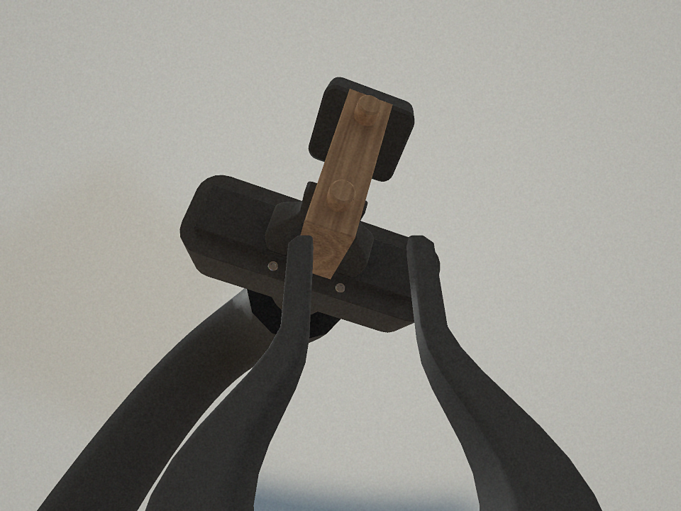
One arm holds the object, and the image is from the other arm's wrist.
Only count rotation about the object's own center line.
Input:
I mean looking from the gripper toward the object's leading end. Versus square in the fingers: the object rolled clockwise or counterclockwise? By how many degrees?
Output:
0°
